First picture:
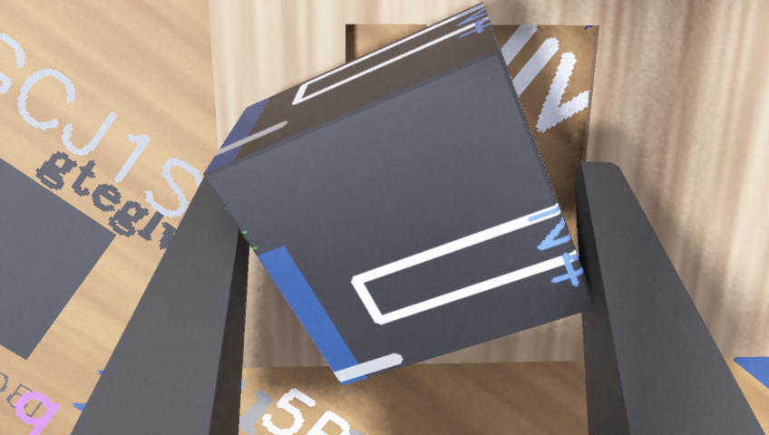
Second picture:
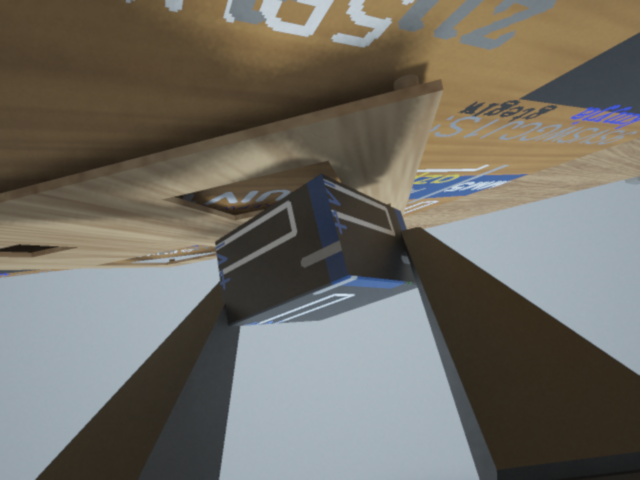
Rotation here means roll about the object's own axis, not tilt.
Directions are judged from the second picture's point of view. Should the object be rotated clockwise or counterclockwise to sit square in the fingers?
clockwise

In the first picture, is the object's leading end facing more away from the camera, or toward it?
away
